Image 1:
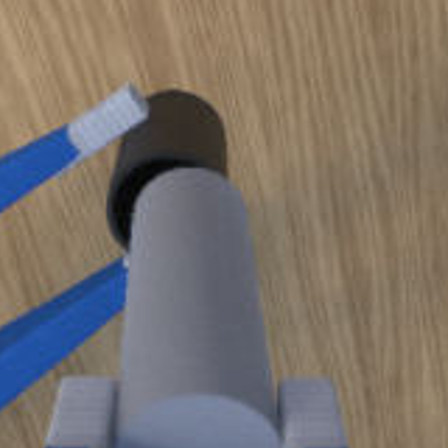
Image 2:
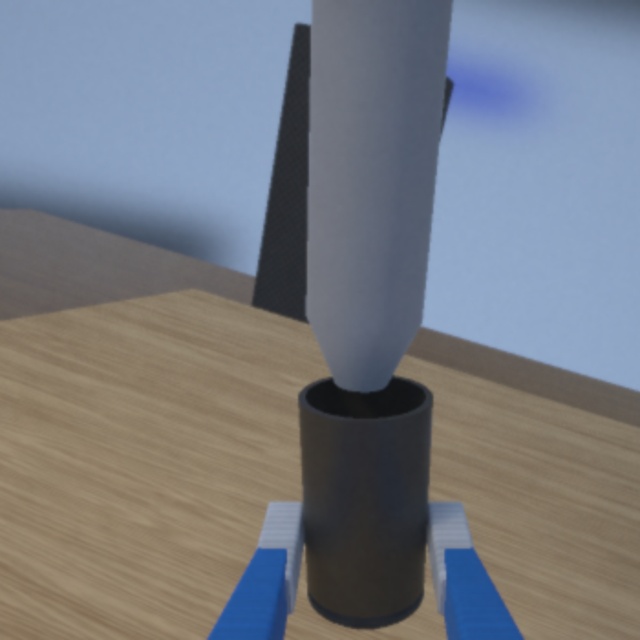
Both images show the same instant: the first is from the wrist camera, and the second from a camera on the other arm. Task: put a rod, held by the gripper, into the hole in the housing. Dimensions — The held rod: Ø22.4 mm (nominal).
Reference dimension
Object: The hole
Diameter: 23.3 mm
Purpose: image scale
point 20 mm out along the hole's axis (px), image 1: (165, 250)
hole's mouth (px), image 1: (168, 210)
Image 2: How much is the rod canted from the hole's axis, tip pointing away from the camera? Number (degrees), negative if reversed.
1
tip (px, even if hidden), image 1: (189, 192)
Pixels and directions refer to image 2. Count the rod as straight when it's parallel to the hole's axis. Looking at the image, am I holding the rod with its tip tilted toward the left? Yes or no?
Yes
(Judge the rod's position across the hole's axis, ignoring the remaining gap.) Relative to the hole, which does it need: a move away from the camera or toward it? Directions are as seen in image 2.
toward
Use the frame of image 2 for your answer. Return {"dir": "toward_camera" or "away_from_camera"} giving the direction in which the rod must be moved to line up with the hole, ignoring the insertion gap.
{"dir": "toward_camera"}
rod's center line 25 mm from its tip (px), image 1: (191, 248)
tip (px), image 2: (360, 382)
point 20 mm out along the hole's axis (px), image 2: (365, 291)
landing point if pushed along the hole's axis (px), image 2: (360, 384)
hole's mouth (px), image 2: (365, 395)
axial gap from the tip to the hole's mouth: 0 mm
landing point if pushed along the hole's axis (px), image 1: (189, 192)
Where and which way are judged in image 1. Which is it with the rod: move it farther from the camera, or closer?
Move it farther from the camera, 4 mm.
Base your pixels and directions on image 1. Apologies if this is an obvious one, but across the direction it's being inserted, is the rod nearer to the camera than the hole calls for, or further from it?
nearer
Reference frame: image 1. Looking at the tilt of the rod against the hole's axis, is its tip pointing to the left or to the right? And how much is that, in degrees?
1 degree left
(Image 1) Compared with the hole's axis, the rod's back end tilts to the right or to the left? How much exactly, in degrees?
1 degree right
